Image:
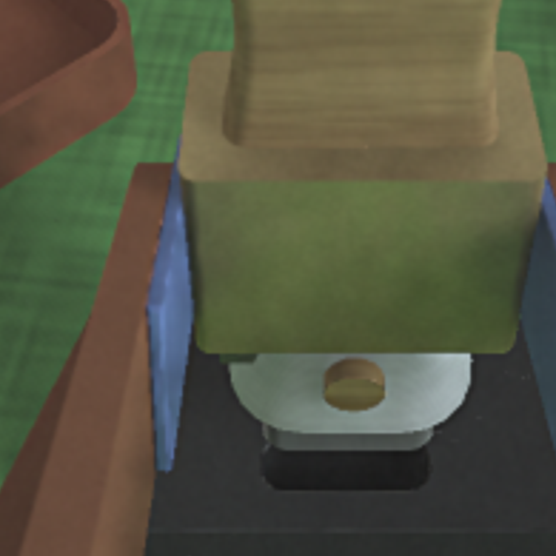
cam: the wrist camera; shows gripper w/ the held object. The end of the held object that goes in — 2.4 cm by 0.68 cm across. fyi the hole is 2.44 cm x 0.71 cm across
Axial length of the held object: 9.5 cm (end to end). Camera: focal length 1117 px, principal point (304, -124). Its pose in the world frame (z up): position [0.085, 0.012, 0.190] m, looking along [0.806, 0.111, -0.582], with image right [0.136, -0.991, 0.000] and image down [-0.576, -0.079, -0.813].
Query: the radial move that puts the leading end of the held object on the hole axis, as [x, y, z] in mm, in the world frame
[0.1, 0.0, 0.0]
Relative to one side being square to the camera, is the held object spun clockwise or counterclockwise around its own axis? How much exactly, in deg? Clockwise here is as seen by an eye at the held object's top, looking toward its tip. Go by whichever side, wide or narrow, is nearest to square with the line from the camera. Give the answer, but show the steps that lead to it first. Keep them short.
Across its tip, its midline runs from (267, 427) to (427, 427)
Square to the camera, that would run from (267, 421) to (427, 432)
So it's rolled about 4° counterclockwise
So: counterclockwise, 4°
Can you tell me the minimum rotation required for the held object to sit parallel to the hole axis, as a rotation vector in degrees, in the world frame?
[0, 0, 0]
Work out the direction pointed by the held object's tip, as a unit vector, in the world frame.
[0.00, 0.00, -1.00]
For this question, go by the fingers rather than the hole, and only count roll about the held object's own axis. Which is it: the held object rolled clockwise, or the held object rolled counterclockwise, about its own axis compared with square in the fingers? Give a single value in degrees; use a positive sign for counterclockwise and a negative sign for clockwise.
0
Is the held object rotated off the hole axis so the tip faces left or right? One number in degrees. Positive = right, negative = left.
0
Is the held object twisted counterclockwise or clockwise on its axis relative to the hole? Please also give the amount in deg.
0°
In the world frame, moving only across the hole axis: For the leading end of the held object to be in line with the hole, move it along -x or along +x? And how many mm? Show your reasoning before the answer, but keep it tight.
Move right ≈ 0.0 mm, along [0.06, -1.00, 0.00]
Move to the far side ≈ 0.1 mm, along [1.00, 0.06, 0.00]
x: 0.0 × 0.06 + 0.1 × 1.0 = 0.1 mm
So: +x, 0.1 mm
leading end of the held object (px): (347, 427)
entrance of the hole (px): (345, 463)
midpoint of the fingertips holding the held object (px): (354, 202)
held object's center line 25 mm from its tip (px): (351, 325)
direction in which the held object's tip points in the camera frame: [0.00, 0.81, 0.58]
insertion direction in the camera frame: [0.00, 0.81, 0.58]
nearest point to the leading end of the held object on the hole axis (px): (347, 426)
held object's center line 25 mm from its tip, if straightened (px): (351, 325)
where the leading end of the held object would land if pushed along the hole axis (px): (345, 464)
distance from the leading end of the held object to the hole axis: 0.1 mm
